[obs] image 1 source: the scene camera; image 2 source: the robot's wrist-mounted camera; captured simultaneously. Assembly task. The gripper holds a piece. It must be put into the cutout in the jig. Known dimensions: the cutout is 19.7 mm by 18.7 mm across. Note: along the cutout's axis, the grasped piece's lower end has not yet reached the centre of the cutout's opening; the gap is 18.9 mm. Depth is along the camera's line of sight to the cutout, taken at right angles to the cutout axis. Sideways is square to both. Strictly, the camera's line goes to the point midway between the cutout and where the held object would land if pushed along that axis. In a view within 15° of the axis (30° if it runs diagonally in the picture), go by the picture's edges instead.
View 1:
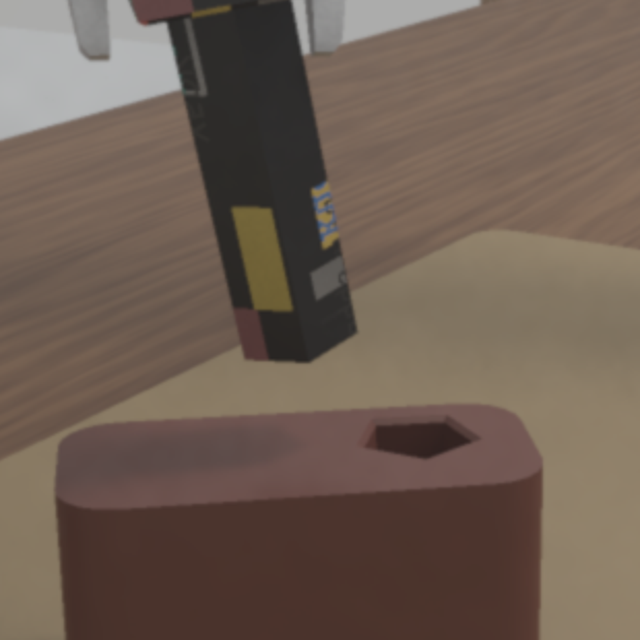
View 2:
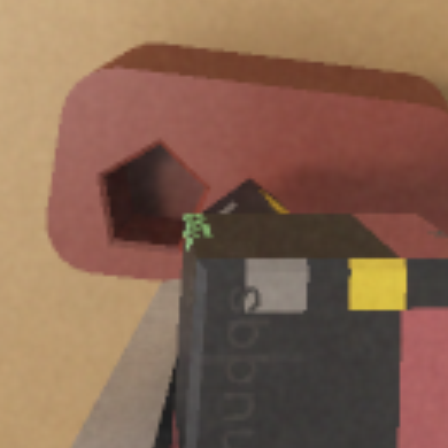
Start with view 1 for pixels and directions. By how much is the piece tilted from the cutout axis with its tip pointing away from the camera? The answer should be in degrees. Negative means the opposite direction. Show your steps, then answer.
If it were straight, the piece would be seen about 72° from end-on
It's seen about 65° from end-on
Its back end leans 72 - 65 = 7° nearer to the camera, so its tip points further from the camera
Answer: 7
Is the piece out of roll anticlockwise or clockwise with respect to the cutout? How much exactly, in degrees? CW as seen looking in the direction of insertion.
4° anticlockwise
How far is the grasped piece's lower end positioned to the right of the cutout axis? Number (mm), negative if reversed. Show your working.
Tip at [298, 339], cutout at [416, 435]
Gap along the axis ≈ 18.9 mm
Pushed straight in, it lands at [301, 443]
Its miss has a component of 115.6 px to the left
Scale that way ≈ 5.84 px/mm
Offset = 115.6 / 5.84 = 19.8 mm
Answer: -19.8
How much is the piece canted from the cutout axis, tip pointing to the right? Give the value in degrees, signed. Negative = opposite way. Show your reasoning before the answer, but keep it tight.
Tip at [298, 339]
50 mm back along its center line: [237, 55]
If it were straight, that would be at [290, 42]
The difference has a component of 52.0 px to the left
At about 6.47 px/mm, that's 52.0 / 6.47 = 8.0 mm
Its back end leans asin(8.0 / 50) = 9° that way, so its tip points to the right
Answer: 9
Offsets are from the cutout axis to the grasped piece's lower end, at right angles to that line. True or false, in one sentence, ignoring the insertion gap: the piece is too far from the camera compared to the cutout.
False, it is not too far from the camera.
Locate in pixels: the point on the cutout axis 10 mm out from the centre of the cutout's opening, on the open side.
[416, 381]
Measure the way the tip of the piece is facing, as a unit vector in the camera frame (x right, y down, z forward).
[0.09, 0.88, 0.47]
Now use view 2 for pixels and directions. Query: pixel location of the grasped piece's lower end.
[246, 238]
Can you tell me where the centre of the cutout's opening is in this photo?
[151, 200]
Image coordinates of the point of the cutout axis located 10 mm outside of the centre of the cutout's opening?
[141, 214]
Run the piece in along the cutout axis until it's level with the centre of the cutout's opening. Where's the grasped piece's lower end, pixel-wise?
[255, 209]
